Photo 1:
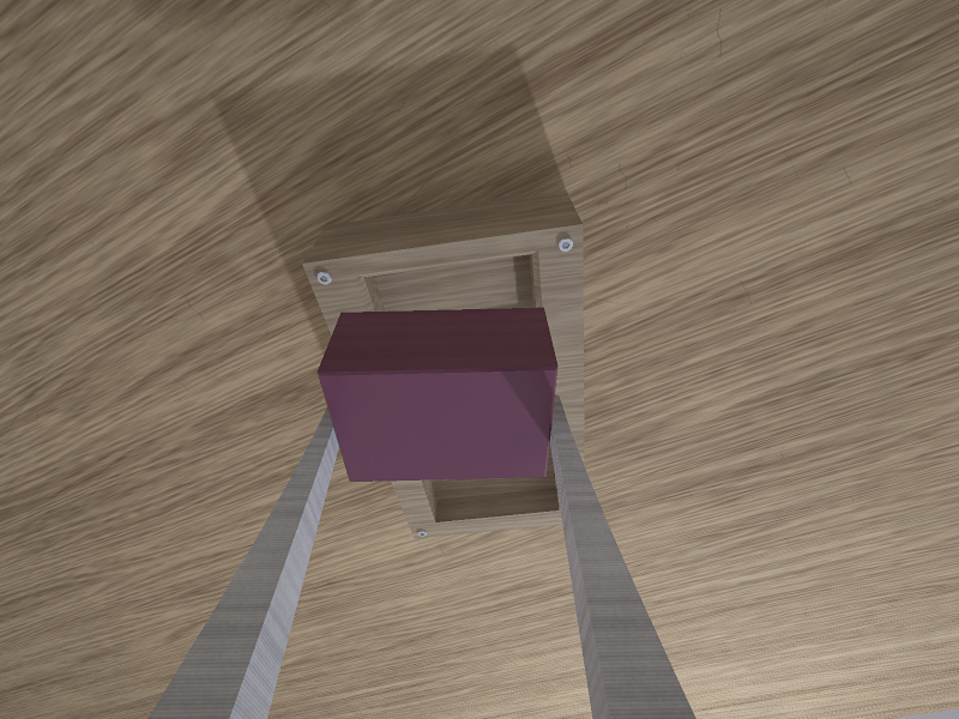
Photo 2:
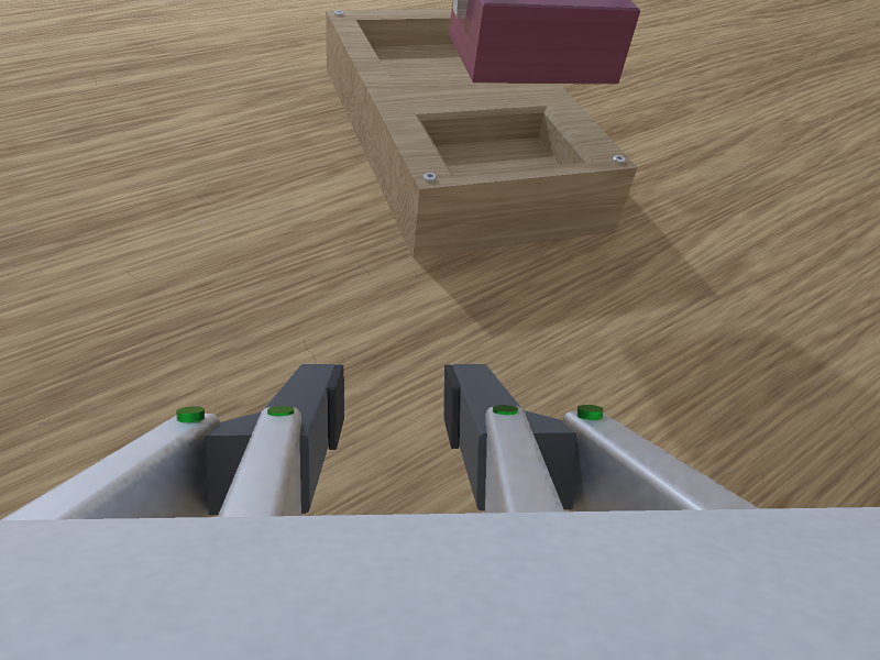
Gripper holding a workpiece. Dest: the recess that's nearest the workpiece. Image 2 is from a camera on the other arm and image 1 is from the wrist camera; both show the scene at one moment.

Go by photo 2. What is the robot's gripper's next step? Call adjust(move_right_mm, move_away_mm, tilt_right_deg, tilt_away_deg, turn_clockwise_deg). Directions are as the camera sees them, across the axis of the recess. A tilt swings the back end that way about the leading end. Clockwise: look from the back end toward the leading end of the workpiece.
adjust(-4.6, 7.0, 0, 0, -7)
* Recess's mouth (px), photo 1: [457, 321]
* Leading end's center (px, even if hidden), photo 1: [447, 365]
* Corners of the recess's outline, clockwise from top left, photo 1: [362, 280], [532, 256], [540, 357], [394, 375]
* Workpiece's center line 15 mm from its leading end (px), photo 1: [444, 402]
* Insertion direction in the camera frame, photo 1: [-0.02, -0.61, 0.79]
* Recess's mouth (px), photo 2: [503, 137]
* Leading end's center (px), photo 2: [530, 59]
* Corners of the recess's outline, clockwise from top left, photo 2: [421, 116], [544, 108], [588, 159], [454, 171]
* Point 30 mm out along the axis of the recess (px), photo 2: [517, 62]
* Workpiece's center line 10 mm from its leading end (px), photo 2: [536, 30]
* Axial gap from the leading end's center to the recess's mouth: 34.8 mm
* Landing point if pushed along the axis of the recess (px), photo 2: [513, 148]
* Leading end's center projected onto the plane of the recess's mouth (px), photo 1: [450, 300]
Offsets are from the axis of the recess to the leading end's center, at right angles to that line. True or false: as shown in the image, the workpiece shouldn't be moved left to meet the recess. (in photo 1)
True
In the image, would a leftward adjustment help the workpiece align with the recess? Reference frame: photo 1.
No
